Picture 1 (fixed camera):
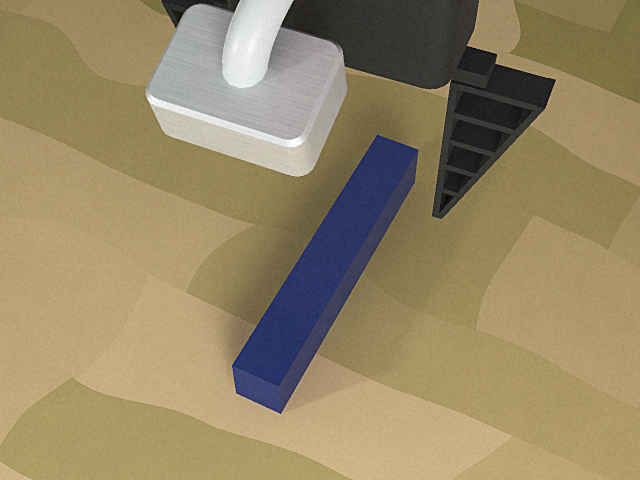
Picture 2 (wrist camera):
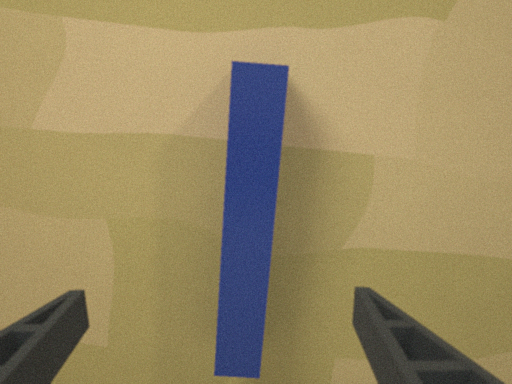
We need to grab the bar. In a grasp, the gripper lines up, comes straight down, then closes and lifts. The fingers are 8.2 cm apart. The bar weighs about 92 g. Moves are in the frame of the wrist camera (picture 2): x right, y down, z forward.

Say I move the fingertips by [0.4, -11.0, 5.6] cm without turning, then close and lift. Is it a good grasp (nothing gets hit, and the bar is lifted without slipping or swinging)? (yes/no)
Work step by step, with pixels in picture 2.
Open fingertips: [152, 30] and [329, 29]
Their height above the table: 0.5 cm
Way in: clear.
Between the pads: nothing. They close 0.9 cm to the side of it.
Answer: no

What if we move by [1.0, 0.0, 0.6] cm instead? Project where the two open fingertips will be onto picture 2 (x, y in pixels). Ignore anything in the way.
[125, 302] and [378, 299]

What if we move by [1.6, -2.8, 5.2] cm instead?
[176, 209] and [357, 208]

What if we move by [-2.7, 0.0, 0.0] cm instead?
[0, 308] and [266, 305]

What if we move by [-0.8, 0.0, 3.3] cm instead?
[105, 281] and [310, 279]
